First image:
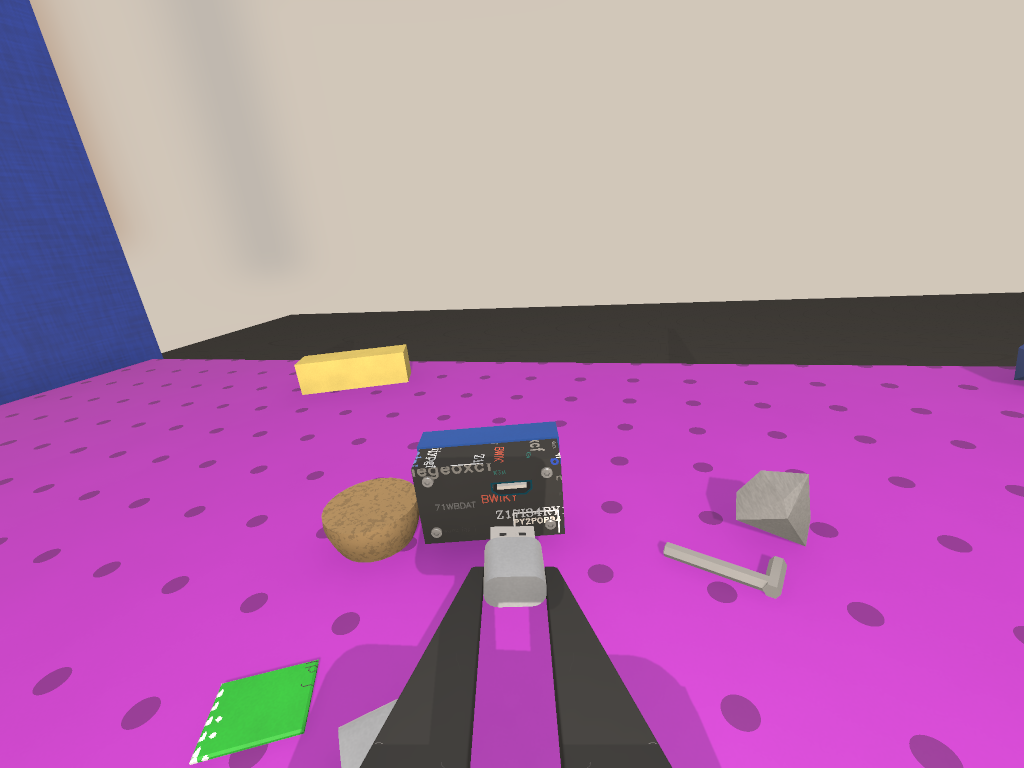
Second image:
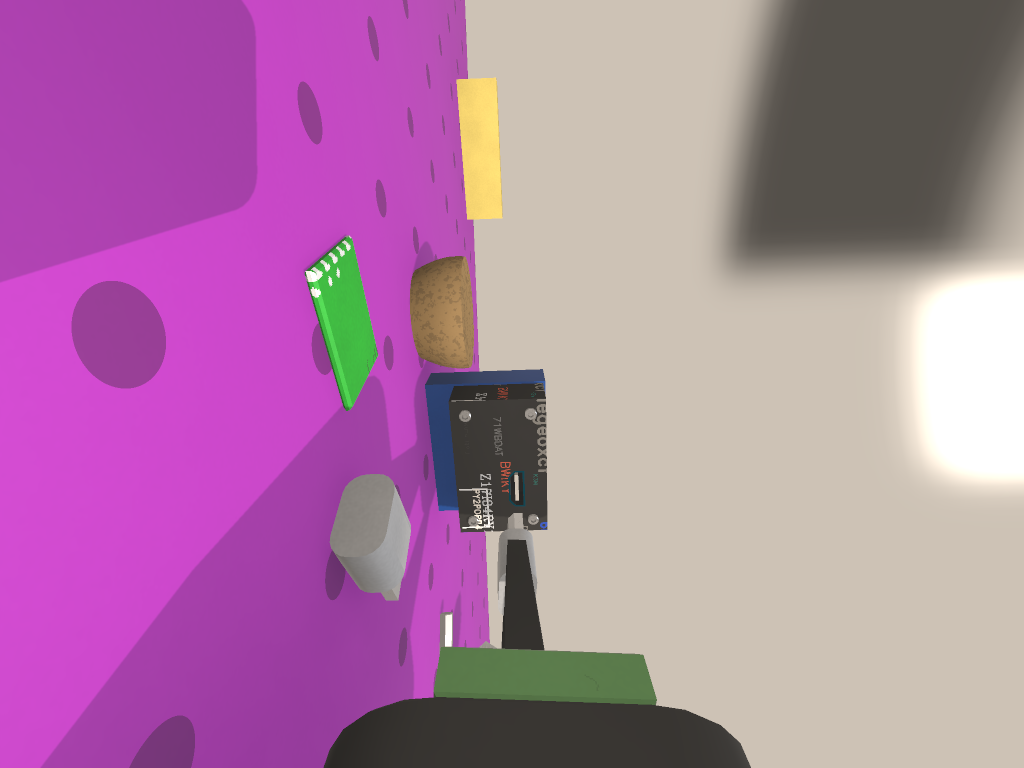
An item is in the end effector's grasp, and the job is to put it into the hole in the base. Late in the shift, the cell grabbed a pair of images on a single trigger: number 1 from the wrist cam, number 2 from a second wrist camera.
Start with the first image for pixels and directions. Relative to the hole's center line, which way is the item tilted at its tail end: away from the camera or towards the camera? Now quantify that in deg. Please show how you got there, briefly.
If it were straight, the item would be seen about 38° from end-on
It's seen about 37° from end-on
Its tail end leans 38 - 37 = 1° towards the camera, so its tip points away from the camera
Final answer: towards, 1°
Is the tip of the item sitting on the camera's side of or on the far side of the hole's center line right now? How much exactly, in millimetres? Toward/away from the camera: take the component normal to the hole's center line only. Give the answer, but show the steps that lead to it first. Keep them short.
The first image: tip at (512,531), hole at (511,488)
The second image: tip at (514,530), hole at (516,489)
Let g be the gap along the axis, d the offset away from the first image's camera, and s the offset to the right in the first image
s ≈ 0.1 mm
In the first image it looks 13.9 mm out along the axis: 0.55 g + 0.84 d = 13.9
In the second image it looks -1.1 mm across the axis (right is positive): -1.0 d - 0.07 s = -1.1
Solving: g = 23.6 mm, d = 1.1 mm
Final answer: far side, 1.1 mm
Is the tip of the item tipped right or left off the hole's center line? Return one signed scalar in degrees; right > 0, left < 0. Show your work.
Tip at (512,531)
20 mm back along its center line: (514,575)
If it were straight, that would be at (512,577)
The difference has a component of 2.2 px right
At about 3.49 px/mm, that's 2.2 / 3.49 = 0.6 mm
Its tail end leans asin(0.6 / 20) = 2° that way, so its tip points left
Final answer: -2
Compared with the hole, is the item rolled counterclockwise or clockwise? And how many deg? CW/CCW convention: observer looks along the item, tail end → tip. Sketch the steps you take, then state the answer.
Across its tip, its midline runs from (490,532) to (533,531)
Matched to the hole, that would run from (490,533) to (533,529)
So it's rolled about 5° clockwise
Final answer: clockwise, 5°
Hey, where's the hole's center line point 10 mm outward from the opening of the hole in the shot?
(511,504)
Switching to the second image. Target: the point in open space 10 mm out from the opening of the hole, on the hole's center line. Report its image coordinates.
(517,504)
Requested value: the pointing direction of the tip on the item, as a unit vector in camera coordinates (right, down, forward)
[-0.03, -0.38, 0.93]
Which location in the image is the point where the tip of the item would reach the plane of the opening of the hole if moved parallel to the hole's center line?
(513,489)
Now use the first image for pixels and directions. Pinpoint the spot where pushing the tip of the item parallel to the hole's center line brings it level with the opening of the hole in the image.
(512,490)
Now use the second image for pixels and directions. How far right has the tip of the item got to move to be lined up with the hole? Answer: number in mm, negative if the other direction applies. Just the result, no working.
1.1
